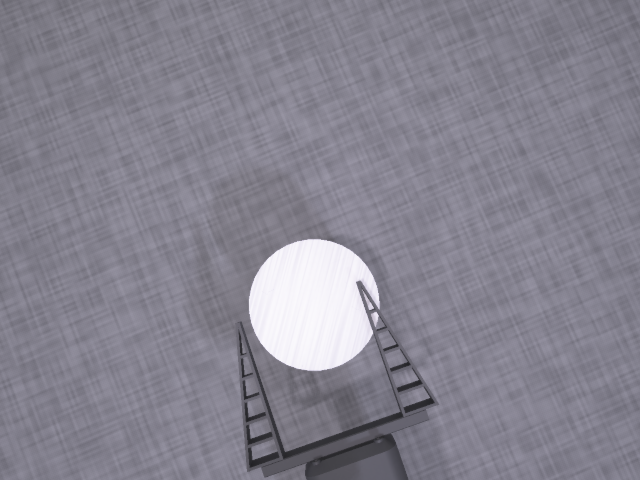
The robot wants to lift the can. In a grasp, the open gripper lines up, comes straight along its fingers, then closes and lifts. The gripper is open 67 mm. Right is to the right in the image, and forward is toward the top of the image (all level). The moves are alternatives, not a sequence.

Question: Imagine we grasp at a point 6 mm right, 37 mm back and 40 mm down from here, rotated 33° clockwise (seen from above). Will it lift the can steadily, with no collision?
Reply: No

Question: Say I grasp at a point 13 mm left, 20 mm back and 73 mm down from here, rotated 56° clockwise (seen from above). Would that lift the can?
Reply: No
